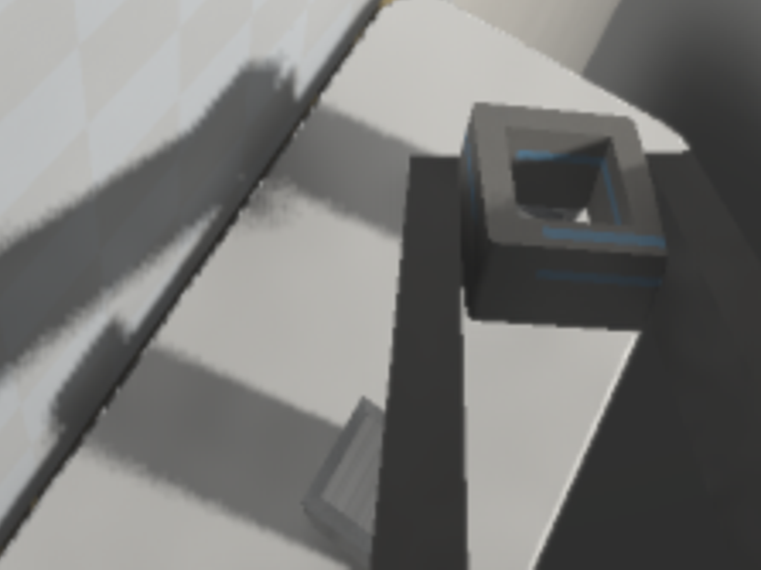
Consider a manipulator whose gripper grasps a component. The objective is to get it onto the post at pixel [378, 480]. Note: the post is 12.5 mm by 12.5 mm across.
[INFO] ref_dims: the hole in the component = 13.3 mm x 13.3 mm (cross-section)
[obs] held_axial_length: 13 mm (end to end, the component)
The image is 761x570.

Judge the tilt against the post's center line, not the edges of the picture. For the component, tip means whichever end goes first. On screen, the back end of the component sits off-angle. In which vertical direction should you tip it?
Down

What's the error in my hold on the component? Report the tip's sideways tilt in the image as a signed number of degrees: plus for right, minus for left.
-8°

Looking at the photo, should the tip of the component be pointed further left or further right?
It should be pointed further right.

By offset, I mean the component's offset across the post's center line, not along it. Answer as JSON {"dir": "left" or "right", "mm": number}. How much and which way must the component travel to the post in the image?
{"dir": "left", "mm": 18.8}

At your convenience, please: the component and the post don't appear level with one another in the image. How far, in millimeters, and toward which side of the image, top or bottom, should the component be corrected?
Toward the bottom, 22.5 mm

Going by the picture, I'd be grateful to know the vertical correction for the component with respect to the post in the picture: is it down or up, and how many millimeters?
Down, 22.5 mm

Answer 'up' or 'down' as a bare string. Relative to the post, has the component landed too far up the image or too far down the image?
up

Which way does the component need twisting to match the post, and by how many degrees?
Clockwise, 32°

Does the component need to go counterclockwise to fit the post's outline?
No
